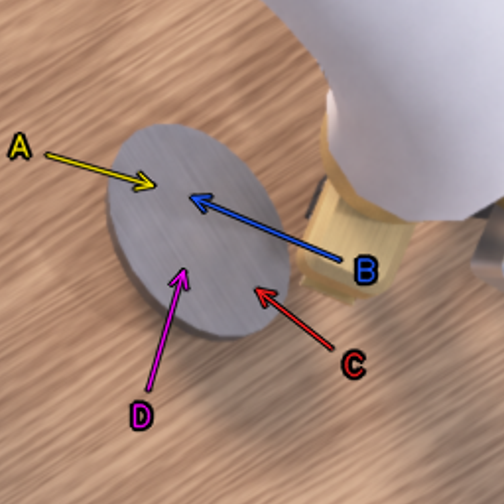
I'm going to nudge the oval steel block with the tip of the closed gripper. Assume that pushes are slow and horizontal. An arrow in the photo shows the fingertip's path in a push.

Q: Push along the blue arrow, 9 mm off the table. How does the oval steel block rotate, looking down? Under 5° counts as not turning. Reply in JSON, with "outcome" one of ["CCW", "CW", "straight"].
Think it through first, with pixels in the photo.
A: The push goes from [339, 260] to [192, 197].
In the photo, it goes mostly left.
The center of mass is at [195, 234].
The push's line passes above the center of mass.
Pushing left, above the center of mass, turns it counterclockwise.
Answer: {"outcome": "CCW"}
